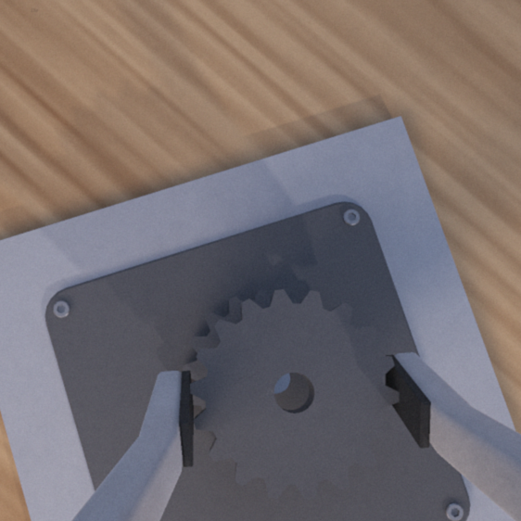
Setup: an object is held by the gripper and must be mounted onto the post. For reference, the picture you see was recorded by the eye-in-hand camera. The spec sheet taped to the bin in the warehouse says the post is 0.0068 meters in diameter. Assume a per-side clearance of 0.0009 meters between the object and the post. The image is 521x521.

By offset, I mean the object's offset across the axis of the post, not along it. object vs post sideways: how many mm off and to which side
3.1 mm, right
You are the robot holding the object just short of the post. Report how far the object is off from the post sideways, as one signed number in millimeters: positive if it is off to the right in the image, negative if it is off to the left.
+3.1 mm
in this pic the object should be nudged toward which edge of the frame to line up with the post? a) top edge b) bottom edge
a
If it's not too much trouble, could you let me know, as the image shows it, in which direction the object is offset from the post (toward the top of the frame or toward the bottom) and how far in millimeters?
Toward the bottom of the frame, 2.6 mm
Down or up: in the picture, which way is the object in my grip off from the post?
down
